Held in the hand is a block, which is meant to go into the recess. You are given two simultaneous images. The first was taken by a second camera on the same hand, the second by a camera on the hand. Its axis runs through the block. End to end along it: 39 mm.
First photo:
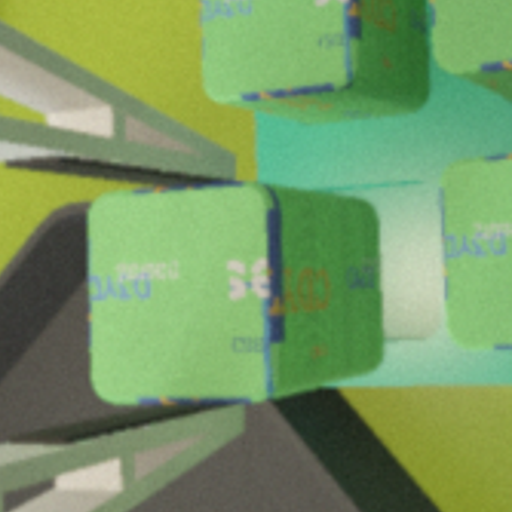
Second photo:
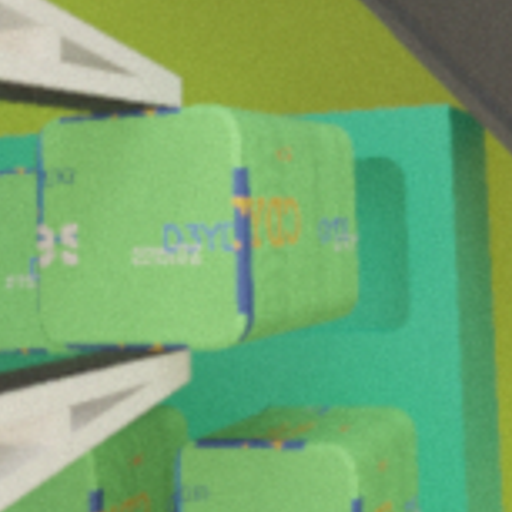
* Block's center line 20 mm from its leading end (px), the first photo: [245, 290]
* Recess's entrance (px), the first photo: [365, 262]

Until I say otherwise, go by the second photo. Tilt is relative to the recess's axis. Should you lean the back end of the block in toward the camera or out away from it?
toward

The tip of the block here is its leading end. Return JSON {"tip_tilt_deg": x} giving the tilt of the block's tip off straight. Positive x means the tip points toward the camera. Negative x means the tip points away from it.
{"tip_tilt_deg": 3}
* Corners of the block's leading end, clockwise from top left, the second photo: [187, 140], [348, 128], [356, 312], [192, 315]

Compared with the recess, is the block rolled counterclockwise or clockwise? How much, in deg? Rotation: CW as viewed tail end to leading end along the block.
0°
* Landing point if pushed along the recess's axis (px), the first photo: [366, 285]
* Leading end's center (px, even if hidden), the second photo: [269, 223]
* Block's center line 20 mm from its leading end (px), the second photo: [207, 226]
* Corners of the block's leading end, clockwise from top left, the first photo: [229, 212], [376, 201], [382, 369], [234, 371]

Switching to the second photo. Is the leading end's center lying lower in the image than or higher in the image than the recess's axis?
Higher
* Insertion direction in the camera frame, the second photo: [0.29, 0.05, 0.95]

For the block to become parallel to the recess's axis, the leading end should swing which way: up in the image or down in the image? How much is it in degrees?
0°
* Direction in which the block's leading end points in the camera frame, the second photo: [0.34, 0.04, 0.94]
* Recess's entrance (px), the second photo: [325, 246]
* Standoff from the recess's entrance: 25.0 mm
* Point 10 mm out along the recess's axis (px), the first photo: [341, 263]
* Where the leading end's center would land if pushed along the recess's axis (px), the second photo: [324, 222]
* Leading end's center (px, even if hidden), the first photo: [303, 288]
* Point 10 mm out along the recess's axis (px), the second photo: [305, 248]

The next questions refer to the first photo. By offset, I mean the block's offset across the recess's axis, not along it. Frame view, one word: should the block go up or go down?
up

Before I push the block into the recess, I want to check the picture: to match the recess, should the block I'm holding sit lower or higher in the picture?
higher
